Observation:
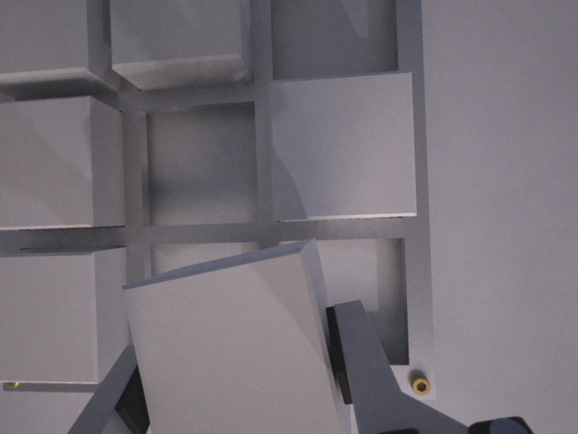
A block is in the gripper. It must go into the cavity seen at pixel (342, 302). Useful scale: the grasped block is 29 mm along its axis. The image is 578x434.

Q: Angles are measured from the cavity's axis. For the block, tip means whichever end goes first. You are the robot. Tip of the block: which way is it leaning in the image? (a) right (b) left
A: a
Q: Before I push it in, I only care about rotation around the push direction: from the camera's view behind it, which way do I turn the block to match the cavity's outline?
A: Clockwise
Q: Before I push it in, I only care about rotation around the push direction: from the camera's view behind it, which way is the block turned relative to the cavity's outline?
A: Counterclockwise
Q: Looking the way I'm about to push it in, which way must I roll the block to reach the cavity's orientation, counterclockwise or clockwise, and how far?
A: Clockwise, 11°.
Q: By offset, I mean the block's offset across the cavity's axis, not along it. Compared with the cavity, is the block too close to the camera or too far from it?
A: Too far
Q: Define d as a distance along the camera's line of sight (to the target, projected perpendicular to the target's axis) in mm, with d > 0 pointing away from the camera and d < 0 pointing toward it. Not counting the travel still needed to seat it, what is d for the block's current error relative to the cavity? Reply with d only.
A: 5.4
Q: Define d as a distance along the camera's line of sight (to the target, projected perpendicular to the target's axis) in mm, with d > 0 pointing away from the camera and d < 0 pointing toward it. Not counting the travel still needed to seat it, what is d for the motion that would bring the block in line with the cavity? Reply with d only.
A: -5.4
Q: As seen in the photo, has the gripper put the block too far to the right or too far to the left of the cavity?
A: It has put it too far to the left.
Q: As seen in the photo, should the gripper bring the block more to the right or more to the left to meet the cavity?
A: It should bring it more to the right.
